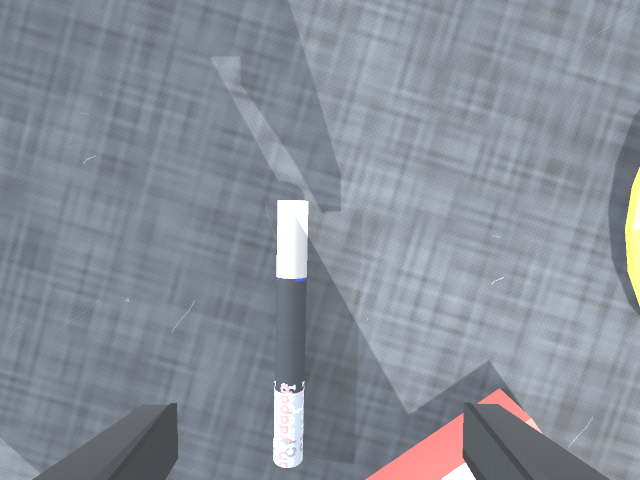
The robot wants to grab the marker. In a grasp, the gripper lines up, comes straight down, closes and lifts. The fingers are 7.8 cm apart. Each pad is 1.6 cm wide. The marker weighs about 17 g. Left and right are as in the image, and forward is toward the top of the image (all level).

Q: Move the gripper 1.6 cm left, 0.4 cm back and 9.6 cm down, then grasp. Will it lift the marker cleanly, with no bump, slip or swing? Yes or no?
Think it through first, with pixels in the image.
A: Open fingertips: (218, 335) and (363, 335)
Their height above the table: 0.8 cm
Way in: clear.
The fingers overlap it by 0.8 cm from their tips.
Width at the pads: 1.5 cm
Once gripped, the pads press on it about 5° from head-on.
Weight: about 17 g
Center of mass: (290, 331), 0.2 cm horizontally from the middle of where it's gripped
The pads can hold that.
Answer: Yes

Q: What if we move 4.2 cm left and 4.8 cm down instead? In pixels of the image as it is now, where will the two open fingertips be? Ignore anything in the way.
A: (119, 362) and (311, 362)

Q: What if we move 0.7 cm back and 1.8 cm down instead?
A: (199, 420) and (440, 419)

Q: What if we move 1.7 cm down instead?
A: (198, 399) and (441, 399)

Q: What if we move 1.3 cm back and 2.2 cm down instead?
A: (204, 431) and (436, 430)

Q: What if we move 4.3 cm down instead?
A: (220, 367) and (419, 366)

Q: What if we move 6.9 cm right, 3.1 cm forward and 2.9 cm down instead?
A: (405, 295) and (628, 295)

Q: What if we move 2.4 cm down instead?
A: (205, 389) and (435, 389)

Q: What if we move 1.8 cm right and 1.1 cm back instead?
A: (244, 469) and (526, 469)
